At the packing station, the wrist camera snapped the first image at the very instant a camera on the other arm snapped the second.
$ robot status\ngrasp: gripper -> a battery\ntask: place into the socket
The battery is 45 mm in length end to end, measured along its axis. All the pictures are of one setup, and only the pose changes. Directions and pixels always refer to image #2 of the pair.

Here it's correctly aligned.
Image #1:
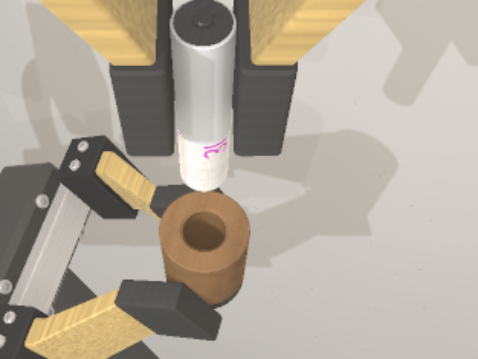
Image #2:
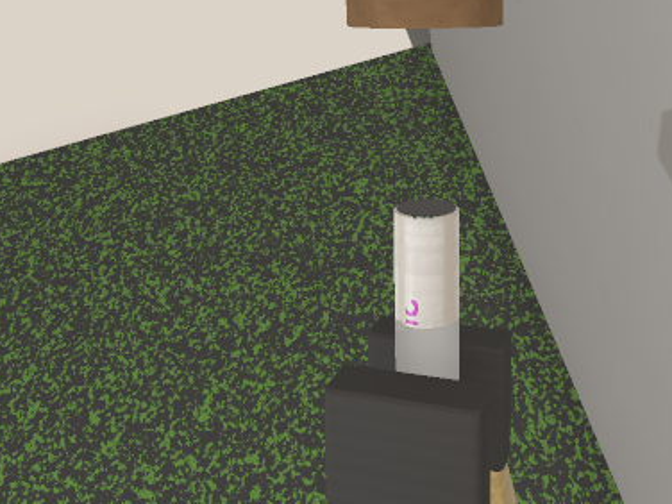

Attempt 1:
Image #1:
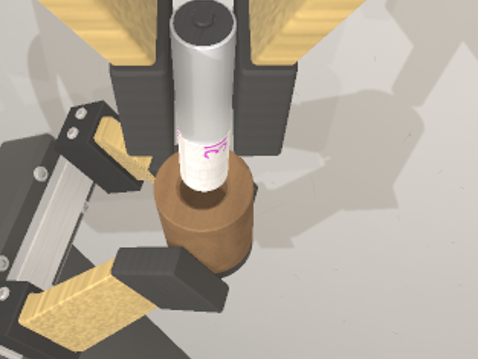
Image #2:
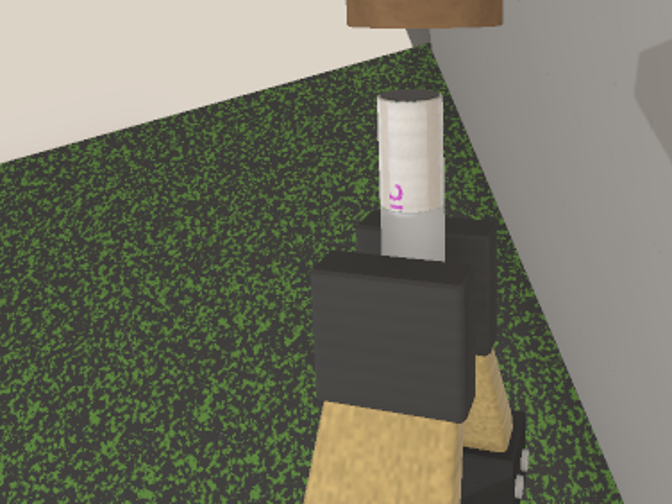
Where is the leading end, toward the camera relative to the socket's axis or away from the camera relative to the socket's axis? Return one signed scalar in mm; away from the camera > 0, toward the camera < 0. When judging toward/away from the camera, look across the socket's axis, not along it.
2

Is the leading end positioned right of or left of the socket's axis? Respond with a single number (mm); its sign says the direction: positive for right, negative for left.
-2

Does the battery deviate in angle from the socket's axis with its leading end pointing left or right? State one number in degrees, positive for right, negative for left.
-0.7
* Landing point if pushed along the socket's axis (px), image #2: [409, 25]

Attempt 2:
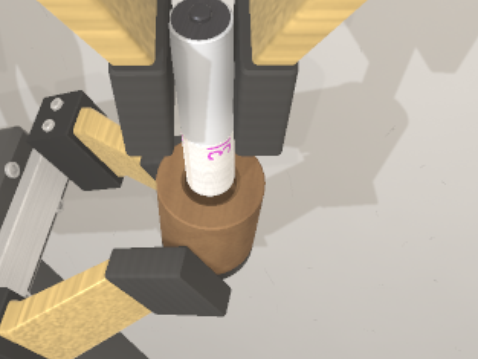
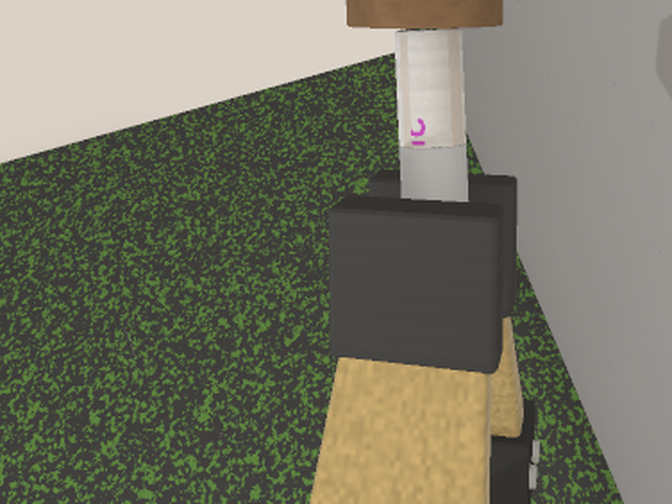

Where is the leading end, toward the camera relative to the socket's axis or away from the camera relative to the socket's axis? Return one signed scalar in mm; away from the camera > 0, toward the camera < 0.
0

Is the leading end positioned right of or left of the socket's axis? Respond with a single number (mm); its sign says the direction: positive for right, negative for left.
0

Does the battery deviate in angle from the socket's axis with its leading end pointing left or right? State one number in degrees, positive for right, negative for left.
-2.1
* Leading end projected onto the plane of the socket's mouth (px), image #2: [427, 25]

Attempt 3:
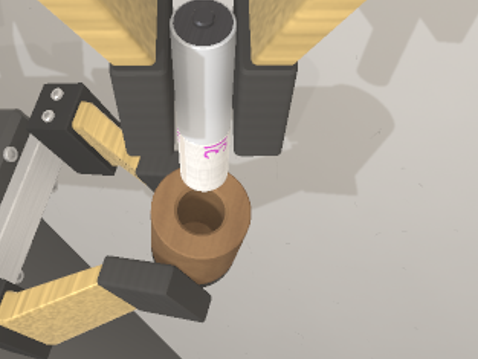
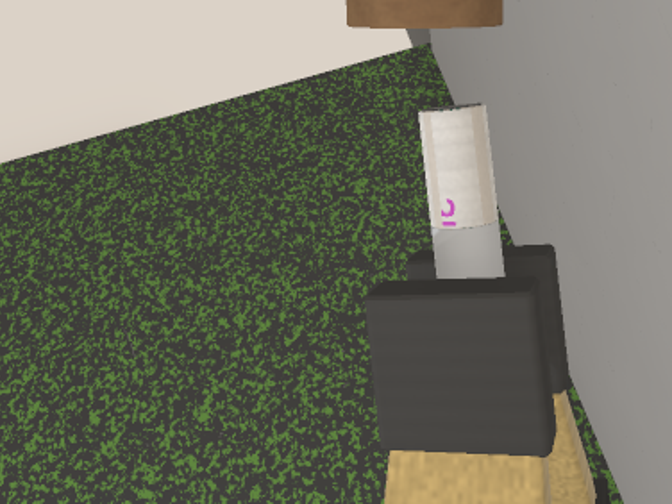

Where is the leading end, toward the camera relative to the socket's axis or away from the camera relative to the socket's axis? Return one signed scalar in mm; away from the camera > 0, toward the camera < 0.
-1

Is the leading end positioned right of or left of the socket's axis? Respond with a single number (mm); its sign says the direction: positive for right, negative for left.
4

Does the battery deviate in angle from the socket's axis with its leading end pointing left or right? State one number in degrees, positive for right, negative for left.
-6.1
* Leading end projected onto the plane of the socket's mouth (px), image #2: [451, 25]

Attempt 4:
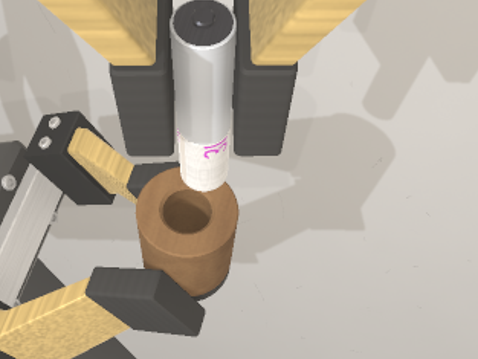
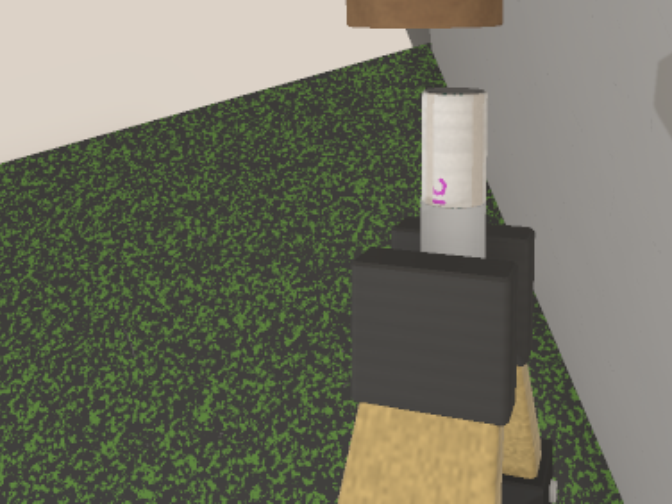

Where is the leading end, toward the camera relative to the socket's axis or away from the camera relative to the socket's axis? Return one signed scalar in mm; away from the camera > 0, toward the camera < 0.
3

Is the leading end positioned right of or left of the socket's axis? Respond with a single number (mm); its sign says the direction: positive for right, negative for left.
5

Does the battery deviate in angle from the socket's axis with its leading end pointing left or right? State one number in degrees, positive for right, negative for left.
0.9
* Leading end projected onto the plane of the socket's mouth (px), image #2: [454, 25]

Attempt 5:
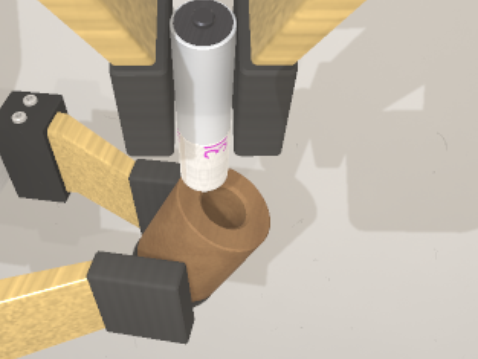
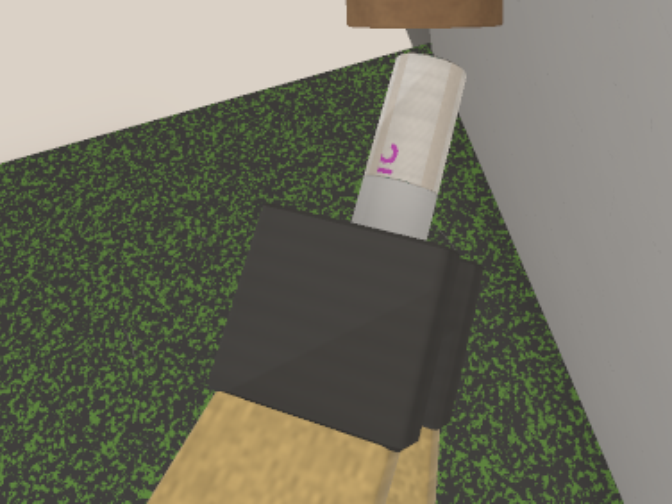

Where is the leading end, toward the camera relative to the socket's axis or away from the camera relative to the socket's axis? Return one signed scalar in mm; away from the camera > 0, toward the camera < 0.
-8

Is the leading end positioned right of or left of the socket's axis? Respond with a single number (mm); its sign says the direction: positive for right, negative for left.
1

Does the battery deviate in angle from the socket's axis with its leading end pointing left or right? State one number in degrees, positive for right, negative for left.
14.4
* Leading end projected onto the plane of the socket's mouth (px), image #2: [431, 27]
